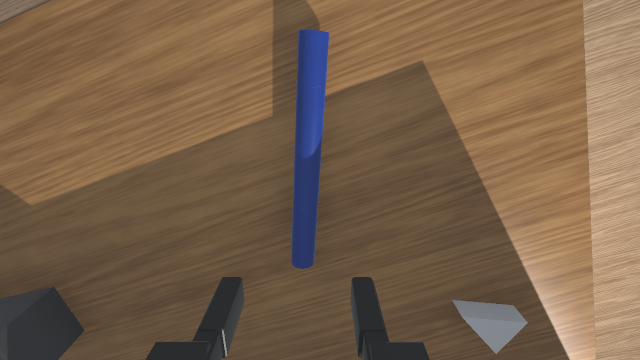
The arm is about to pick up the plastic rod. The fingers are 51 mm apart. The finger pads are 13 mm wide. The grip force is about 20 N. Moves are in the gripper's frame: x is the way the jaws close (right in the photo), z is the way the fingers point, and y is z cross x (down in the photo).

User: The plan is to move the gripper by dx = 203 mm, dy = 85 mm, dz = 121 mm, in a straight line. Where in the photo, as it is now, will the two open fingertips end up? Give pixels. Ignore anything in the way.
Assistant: [491, 272] and [543, 272]

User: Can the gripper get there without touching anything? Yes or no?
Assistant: Yes

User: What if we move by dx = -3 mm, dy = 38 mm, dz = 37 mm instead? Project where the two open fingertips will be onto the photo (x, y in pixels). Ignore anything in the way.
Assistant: [258, 296] and [337, 296]

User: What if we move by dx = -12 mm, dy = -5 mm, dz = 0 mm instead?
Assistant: [216, 280] and [325, 281]

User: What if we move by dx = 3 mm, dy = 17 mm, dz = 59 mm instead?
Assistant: [271, 249] and [346, 249]

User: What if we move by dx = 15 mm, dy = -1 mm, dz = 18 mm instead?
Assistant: [280, 263] and [375, 263]
